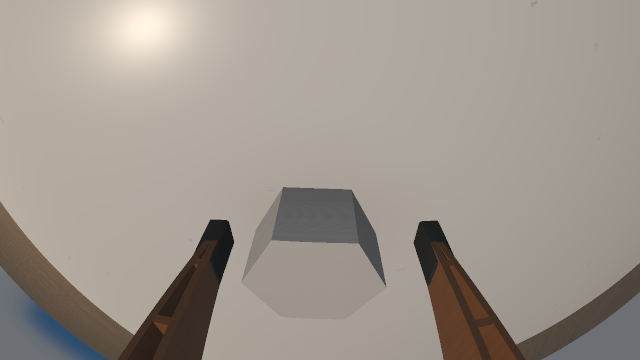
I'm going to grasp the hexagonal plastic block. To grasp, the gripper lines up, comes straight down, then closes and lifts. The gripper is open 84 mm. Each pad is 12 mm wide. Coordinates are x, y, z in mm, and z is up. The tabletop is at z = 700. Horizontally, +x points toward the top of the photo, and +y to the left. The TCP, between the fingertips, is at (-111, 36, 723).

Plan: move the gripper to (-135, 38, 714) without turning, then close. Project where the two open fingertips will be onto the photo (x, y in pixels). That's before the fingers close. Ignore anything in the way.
(242, 253) and (398, 254)

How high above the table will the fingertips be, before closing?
14 mm

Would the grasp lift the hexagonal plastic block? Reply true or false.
true

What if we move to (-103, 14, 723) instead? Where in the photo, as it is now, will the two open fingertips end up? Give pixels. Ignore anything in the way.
(277, 220) and (463, 218)
